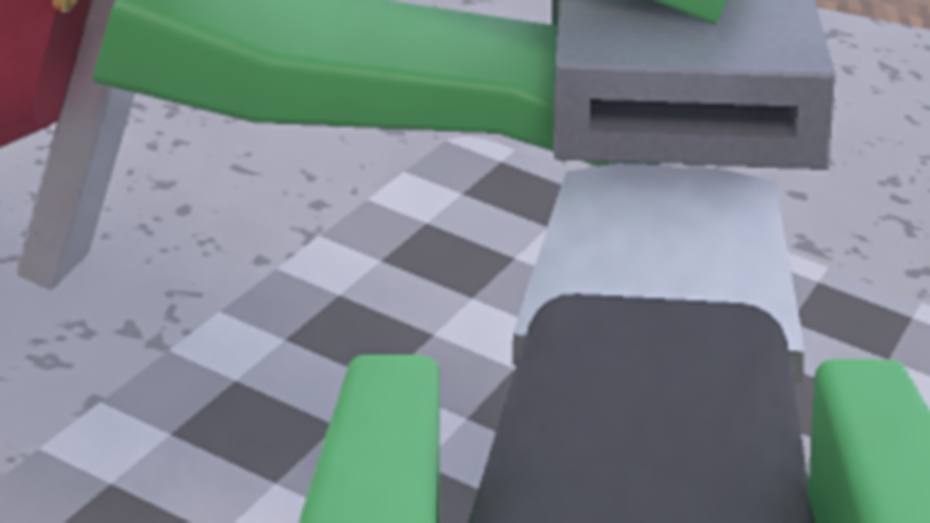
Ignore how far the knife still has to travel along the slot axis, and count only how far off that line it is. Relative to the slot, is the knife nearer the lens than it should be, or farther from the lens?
Farther

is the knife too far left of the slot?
yes

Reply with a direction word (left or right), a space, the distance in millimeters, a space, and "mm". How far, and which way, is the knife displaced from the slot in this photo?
left 2.8 mm

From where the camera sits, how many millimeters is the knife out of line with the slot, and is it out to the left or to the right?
2.8 mm, to the left

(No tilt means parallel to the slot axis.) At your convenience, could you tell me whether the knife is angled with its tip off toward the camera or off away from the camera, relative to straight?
Away

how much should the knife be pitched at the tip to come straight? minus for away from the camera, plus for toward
+13.1°

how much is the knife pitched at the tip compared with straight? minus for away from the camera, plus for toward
-13.1°
